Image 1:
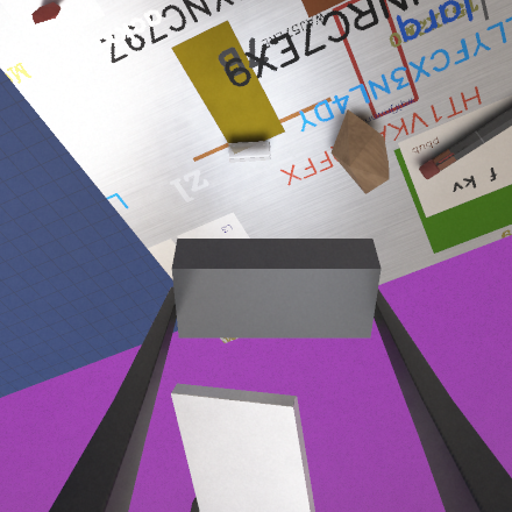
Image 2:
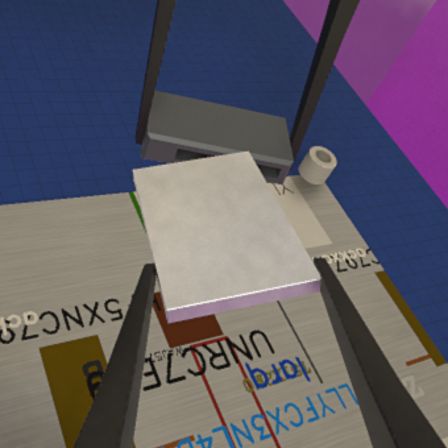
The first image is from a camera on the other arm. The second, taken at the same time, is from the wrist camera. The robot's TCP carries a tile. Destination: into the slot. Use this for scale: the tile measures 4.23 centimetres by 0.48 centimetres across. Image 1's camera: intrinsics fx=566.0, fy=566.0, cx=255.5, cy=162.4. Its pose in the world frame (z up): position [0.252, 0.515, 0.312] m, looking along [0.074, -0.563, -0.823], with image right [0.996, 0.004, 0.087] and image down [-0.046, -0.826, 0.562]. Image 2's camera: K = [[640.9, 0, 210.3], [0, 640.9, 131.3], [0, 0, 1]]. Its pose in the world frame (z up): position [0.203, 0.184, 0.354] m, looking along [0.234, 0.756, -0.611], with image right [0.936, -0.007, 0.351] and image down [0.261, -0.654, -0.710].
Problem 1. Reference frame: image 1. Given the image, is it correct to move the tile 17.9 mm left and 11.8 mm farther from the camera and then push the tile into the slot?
No. That move goes the wrong way. Tilt the tile's back end 8.8° left and 13.0° farther from the camera, pivoting on its tip. Twist it 17.0° clockwise, as seen from its back end. Move the tile 17.9 mm right and 11.8 mm farther from the camera. Then slide it straight in.
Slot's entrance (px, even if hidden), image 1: (287, 325)
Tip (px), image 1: (232, 394)
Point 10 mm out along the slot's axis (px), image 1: (286, 346)
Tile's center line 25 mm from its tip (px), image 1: (244, 454)
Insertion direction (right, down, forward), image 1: [0.00, -0.85, -0.52]
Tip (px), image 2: (191, 165)
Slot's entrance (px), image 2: (228, 163)
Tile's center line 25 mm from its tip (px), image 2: (207, 204)
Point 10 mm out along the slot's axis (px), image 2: (229, 181)
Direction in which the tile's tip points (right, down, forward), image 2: [-0.23, -0.46, 0.86]
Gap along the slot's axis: 19.0 mm
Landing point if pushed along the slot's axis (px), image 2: (191, 132)
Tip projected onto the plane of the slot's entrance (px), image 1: (230, 354)
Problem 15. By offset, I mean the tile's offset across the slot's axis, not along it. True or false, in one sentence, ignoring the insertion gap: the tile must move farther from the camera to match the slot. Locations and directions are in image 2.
True, it must move farther from the camera.
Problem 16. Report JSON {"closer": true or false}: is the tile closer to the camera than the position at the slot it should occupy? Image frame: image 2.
{"closer": true}
